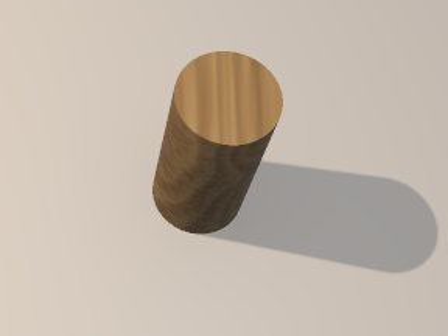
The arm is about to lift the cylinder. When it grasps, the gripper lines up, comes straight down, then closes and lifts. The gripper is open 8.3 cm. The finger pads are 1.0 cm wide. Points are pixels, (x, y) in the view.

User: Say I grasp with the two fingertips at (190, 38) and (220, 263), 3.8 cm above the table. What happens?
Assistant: It's held firmly, and lifts cleanly.
